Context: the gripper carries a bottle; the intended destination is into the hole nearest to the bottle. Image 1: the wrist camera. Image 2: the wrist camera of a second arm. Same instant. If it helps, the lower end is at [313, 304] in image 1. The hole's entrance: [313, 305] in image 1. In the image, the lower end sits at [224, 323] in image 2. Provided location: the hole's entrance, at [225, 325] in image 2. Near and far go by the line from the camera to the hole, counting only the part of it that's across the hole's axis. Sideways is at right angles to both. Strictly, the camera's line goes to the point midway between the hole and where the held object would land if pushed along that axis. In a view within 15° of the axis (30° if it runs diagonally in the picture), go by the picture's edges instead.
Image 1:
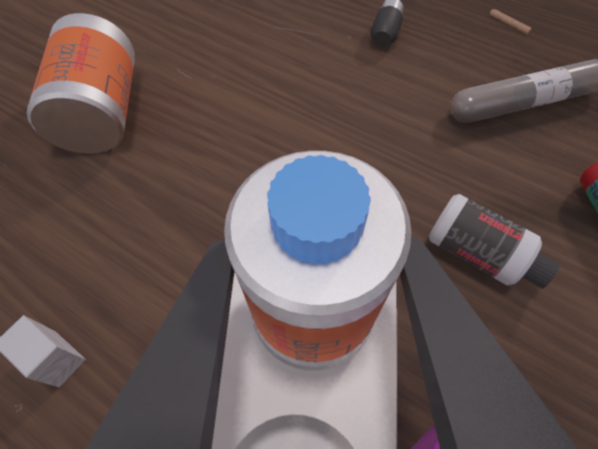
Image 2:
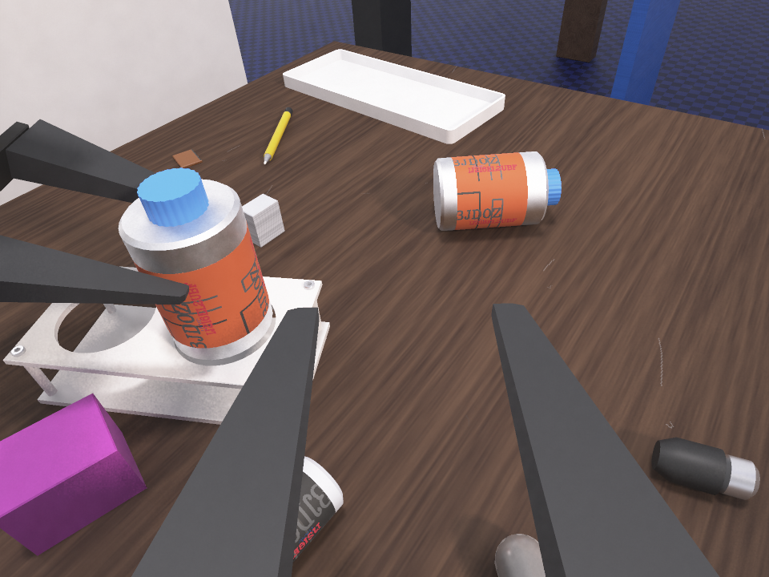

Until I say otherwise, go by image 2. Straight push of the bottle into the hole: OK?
Yes. It's lined up and straight, so guide it straight in.
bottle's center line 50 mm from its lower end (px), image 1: [316, 254]
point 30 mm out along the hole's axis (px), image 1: [314, 279]
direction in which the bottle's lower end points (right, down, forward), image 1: [0.02, 0.48, 0.88]
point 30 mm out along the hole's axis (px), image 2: [208, 283]
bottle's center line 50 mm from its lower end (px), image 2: [194, 248]
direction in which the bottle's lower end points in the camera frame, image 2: [0.06, 0.72, 0.69]
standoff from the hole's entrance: 1.6 mm
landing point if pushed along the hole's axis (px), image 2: [225, 326]
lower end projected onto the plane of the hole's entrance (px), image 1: [313, 305]
